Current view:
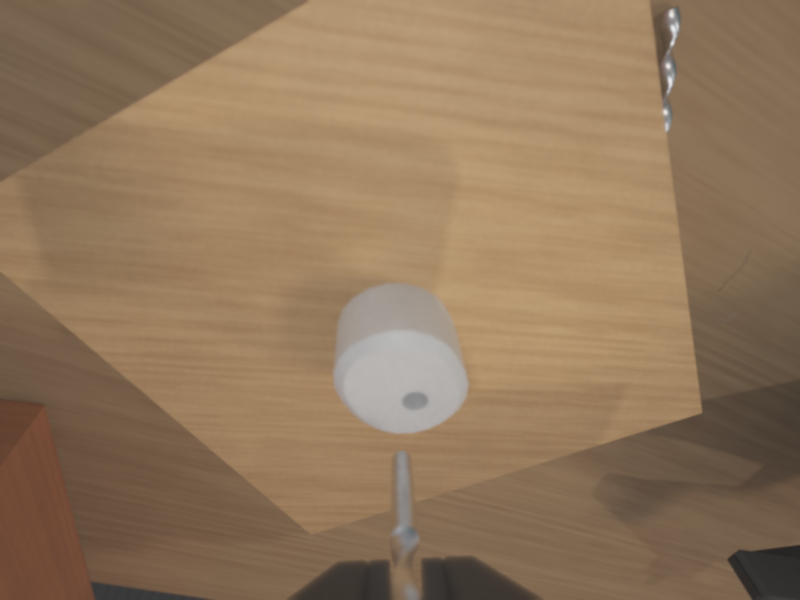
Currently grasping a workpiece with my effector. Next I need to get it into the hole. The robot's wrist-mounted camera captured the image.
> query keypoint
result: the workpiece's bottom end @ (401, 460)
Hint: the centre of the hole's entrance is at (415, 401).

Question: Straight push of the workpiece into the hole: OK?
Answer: Not yet. Swing the workpiece's tail end 32° away from the camera, pivoting on its leading end. Shift the workpiece 2.9 mm right and 8.1 mm towards the camera. Then slide it straight in.
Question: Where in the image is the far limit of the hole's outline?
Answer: (415, 410)
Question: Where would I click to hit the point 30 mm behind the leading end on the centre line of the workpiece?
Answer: (406, 591)
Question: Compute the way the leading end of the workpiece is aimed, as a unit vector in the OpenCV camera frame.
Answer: [-0.01, -0.08, 1.00]
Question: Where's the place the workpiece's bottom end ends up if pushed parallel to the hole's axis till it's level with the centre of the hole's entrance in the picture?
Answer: (400, 436)
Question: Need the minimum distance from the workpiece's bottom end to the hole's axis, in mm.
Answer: 8.6 mm
